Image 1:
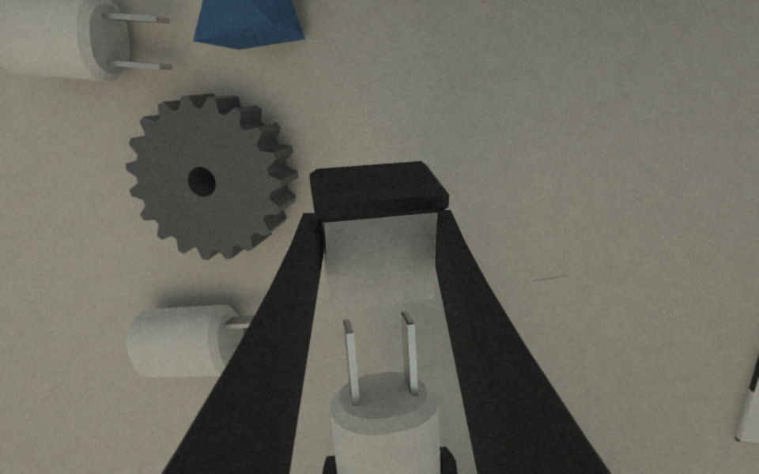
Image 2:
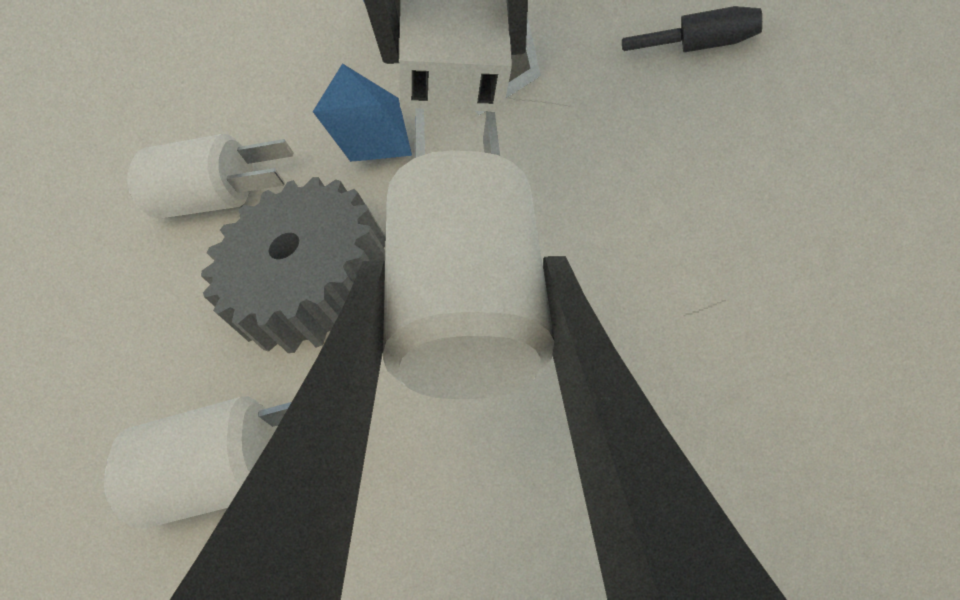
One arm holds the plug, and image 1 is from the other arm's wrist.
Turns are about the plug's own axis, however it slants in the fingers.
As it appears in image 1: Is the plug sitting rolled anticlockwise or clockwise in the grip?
Anticlockwise
